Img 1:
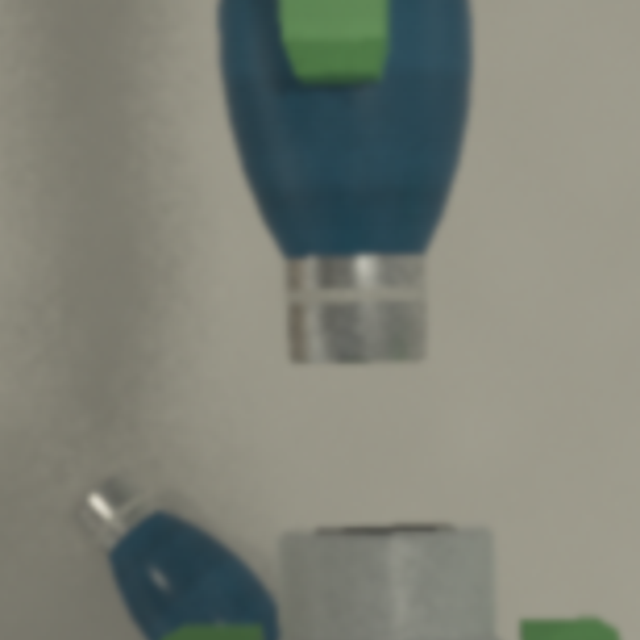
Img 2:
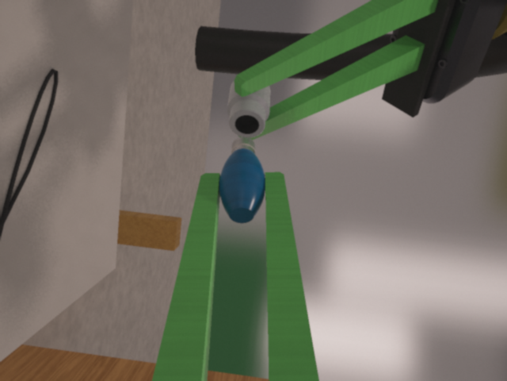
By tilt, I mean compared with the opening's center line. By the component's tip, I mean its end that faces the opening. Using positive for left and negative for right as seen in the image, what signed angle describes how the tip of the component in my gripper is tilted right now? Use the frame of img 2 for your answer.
3°

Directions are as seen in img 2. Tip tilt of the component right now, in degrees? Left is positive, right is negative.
+3°

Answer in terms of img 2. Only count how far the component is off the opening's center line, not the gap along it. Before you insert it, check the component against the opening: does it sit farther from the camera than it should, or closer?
Farther

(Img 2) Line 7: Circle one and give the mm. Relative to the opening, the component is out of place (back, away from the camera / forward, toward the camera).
Back, away from the camera, 1.4 mm

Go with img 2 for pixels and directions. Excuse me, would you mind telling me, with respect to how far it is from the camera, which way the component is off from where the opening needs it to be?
Too far from the camera
